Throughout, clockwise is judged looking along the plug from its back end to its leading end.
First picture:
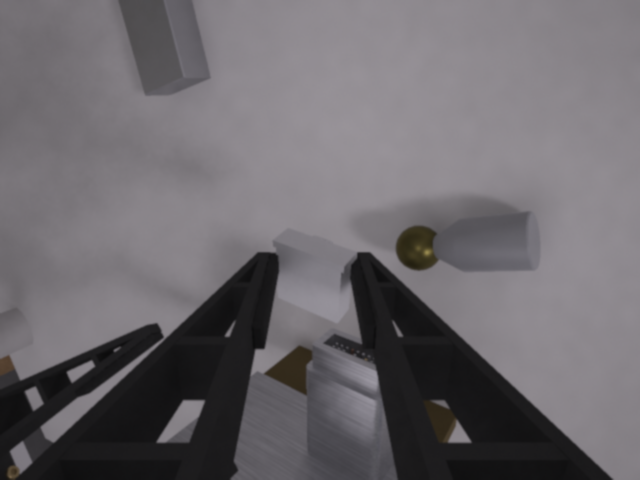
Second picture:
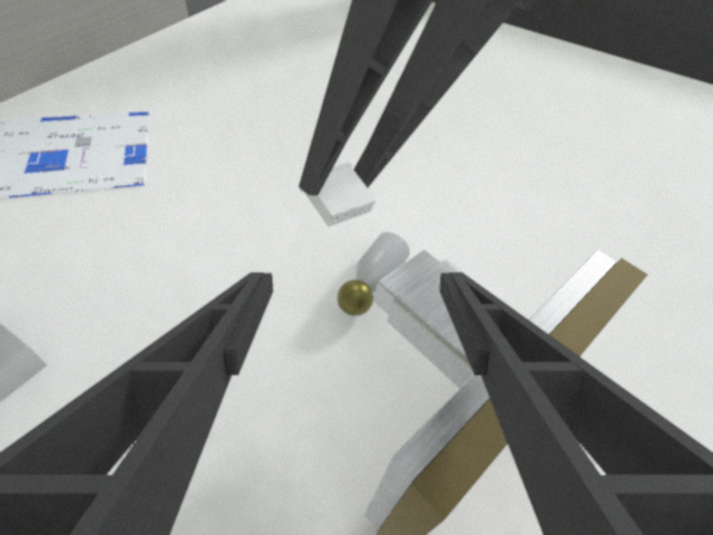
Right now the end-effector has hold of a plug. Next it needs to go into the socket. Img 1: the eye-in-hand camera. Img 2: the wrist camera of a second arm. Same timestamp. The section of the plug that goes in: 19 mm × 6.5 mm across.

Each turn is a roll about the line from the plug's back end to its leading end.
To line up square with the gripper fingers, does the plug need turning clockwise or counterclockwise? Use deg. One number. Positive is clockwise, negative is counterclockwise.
-31.1
